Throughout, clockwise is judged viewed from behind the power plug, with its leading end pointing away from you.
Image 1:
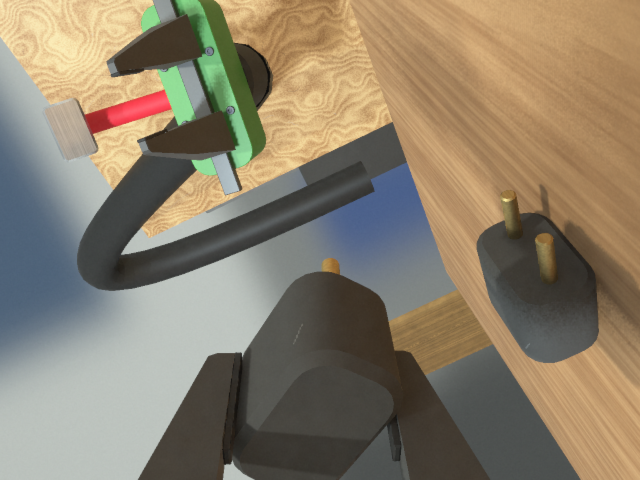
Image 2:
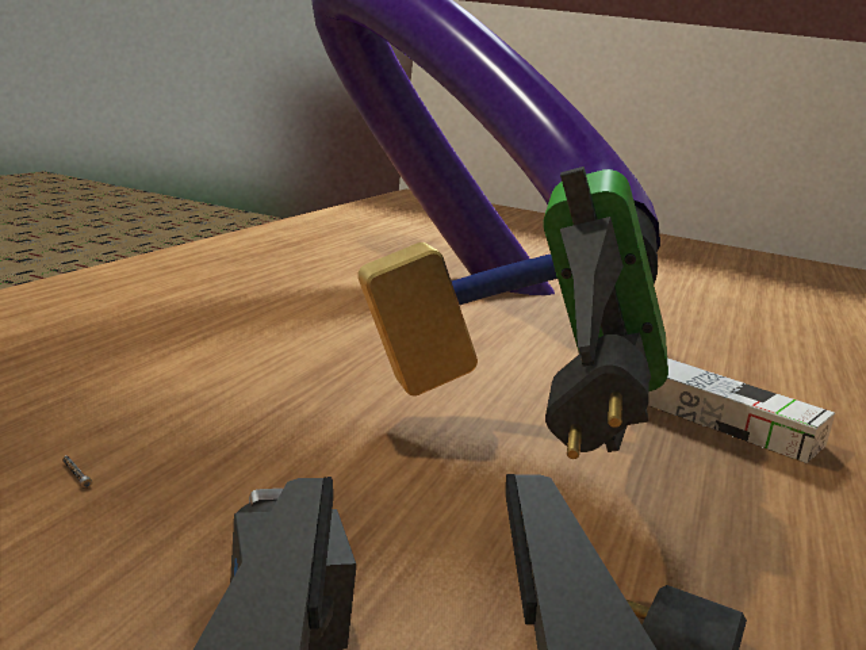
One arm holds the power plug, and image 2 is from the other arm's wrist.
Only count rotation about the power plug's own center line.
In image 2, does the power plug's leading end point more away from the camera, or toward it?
toward
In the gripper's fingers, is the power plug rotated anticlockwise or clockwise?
clockwise
